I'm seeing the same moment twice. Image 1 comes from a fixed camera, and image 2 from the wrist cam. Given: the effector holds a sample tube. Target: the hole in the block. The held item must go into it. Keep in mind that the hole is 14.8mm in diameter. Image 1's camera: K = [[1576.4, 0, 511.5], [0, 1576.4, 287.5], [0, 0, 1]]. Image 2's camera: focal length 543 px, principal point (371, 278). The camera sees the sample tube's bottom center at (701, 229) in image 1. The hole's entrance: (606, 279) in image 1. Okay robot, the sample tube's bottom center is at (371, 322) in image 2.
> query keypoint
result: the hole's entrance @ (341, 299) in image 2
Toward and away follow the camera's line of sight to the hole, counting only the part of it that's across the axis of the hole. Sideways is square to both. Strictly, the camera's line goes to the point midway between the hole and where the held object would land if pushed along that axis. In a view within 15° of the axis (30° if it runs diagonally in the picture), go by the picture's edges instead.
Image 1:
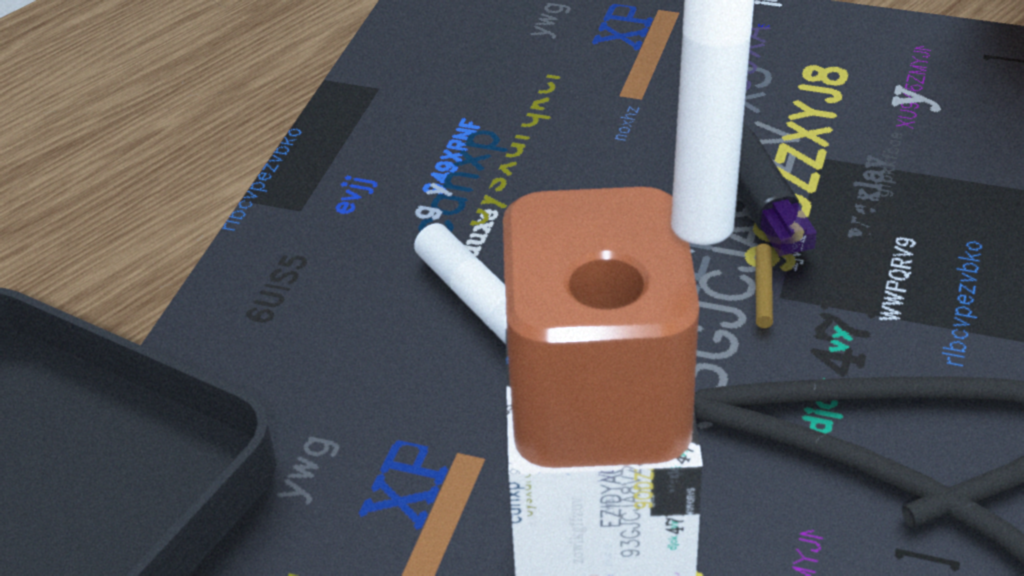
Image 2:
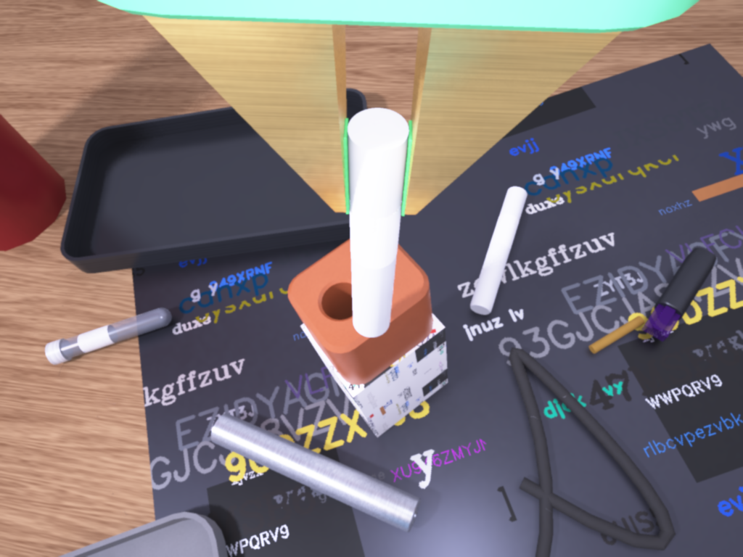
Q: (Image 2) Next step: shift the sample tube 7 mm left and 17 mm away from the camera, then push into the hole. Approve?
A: Not yet. Swing the sample tube's rear end 10° left, pivoting on its bottom. Then make that move, and push it straight in.

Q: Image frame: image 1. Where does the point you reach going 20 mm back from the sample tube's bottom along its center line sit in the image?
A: (708, 137)

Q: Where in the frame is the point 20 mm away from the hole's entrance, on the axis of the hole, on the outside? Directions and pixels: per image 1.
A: (606, 200)

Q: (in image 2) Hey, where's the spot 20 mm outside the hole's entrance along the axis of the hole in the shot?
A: (329, 272)

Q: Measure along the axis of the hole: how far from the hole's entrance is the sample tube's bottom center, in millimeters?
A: 10 mm

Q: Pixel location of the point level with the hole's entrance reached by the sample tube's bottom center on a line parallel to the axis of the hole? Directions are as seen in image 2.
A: (375, 334)

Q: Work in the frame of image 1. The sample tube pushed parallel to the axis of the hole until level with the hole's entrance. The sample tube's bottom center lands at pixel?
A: (699, 269)
